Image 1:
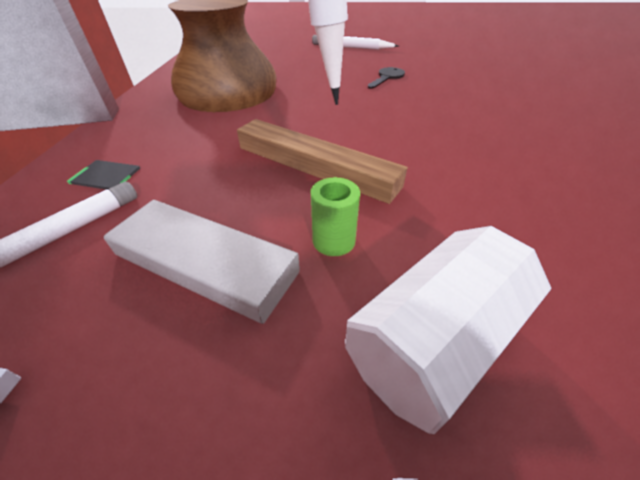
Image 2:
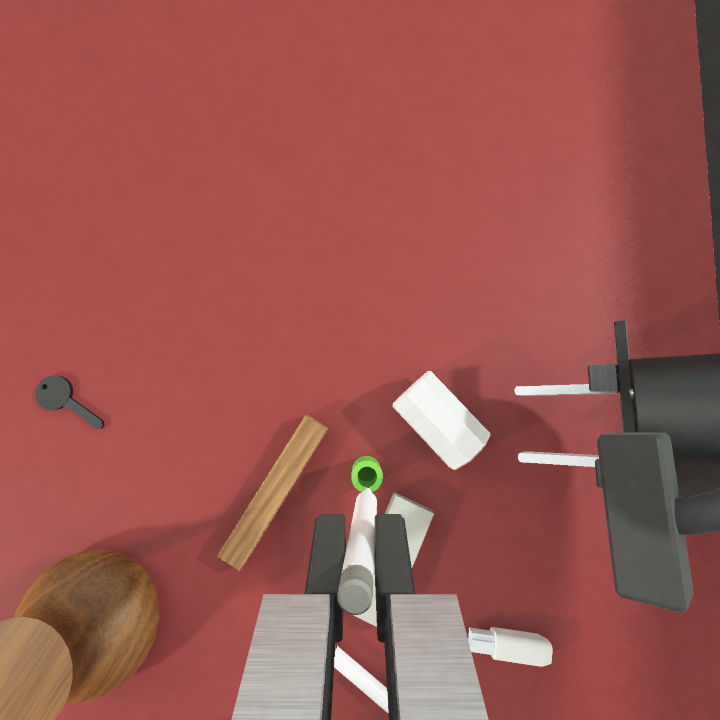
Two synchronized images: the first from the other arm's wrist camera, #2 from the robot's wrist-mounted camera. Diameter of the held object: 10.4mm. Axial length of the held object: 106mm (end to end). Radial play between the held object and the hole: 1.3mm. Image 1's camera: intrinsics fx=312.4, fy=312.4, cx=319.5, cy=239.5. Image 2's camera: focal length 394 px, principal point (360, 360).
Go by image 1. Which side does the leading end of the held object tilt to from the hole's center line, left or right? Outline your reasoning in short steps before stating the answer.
Leading end at (336, 104)
20 mm back along its center line: (330, 34)
If it were straight, that would be at (338, 34)
The difference has a component of 8.3 px left
At about 3.46 px/mm, that's 8.3 / 3.46 = 2.4 mm
Its tail end leans asin(2.4 / 20) = 7° that way, so its leading end points right
=> Right

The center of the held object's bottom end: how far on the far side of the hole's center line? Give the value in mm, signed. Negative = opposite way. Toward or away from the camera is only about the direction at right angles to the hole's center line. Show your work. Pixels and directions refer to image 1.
Leading end at (336, 104), hole at (335, 191)
Gap along the axis ≈ 35.7 mm
Pushed straight in, it lands at (334, 191)
Its miss has a component of 0.0 px away from the camera
Scale that way ≈ 1.46 px/mm
Offset = 0.0 / 1.46 = 0.0 mm
=> 0.0

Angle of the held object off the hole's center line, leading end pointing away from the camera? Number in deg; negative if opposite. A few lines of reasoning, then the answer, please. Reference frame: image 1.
If it were straight, the held object would be seen about 68° from end-on
It's seen about 71° from end-on
Its tail end leans 71 - 68 = 3° away from the camera, so its leading end points toward the camera
=> -3

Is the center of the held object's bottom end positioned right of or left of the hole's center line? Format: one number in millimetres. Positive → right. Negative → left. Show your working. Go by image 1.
Leading end at (336, 104), hole at (335, 191)
Gap along the axis ≈ 35.7 mm
Pushed straight in, it lands at (334, 191)
Its miss has a component of 0.9 px left
Scale that way ≈ 2.41 px/mm
Offset = 0.9 / 2.41 = 0.4 mm
=> -0.4
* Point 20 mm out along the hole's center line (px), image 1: (336, 147)
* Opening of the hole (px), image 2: (367, 476)
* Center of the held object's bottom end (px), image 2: (368, 487)
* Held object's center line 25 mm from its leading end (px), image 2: (366, 503)
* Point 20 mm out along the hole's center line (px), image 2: (367, 482)
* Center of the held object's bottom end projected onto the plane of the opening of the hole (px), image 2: (367, 477)
